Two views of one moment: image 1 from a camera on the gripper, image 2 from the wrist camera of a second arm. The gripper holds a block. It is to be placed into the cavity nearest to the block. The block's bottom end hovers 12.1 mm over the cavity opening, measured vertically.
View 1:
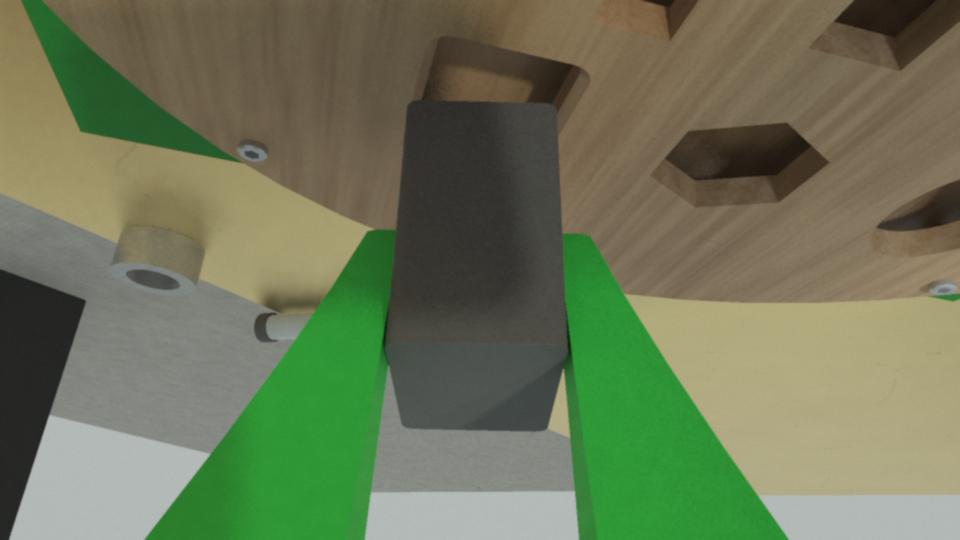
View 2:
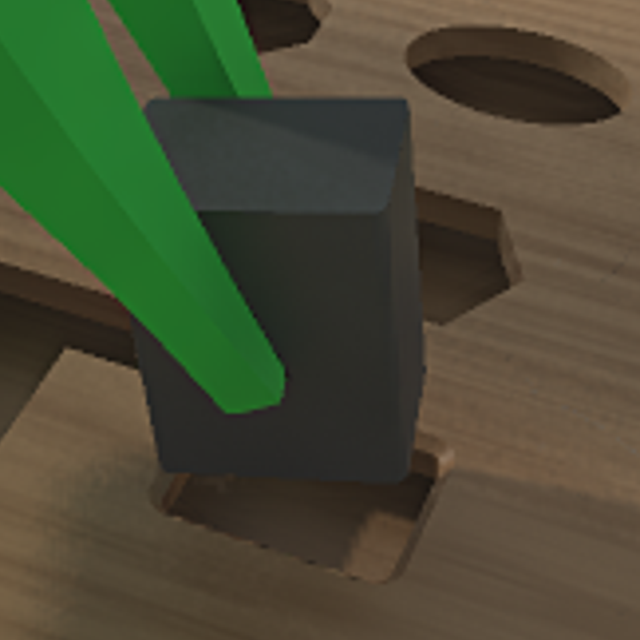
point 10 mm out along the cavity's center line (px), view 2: x=304, y=426
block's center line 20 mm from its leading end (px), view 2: x=279, y=297
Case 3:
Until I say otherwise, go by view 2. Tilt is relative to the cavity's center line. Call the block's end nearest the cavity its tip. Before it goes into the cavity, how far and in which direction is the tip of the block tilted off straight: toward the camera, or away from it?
5.2° toward the camera
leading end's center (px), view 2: x=294, y=415
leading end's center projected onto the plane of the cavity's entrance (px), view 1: x=486, y=110
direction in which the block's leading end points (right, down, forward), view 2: [0.12, 0.73, 0.67]
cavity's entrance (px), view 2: x=302, y=475
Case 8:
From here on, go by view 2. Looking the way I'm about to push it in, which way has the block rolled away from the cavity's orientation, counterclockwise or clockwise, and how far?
Counterclockwise, 12.8°.
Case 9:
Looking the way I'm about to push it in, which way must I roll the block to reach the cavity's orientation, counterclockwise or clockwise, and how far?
Clockwise, 12.8°.
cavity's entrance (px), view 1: x=488, y=115
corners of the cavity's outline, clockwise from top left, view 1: x=438, y=40, x=584, y=74, x=526, y=173, x=408, y=149
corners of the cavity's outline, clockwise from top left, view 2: x=227, y=381, x=446, y=449, x=386, y=578, x=155, y=500
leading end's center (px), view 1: x=480, y=168
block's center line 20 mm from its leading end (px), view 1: x=478, y=265
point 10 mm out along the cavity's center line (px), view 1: x=483, y=162
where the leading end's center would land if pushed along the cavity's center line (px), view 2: x=292, y=475
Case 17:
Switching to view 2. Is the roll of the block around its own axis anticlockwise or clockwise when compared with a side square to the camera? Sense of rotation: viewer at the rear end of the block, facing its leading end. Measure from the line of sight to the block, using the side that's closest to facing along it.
clockwise
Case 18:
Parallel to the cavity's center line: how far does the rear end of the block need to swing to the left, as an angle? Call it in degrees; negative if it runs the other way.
-6.9
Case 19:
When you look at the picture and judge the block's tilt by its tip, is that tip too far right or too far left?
The tip is too far right.
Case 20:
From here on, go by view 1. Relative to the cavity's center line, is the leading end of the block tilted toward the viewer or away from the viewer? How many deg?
away, 7.8°
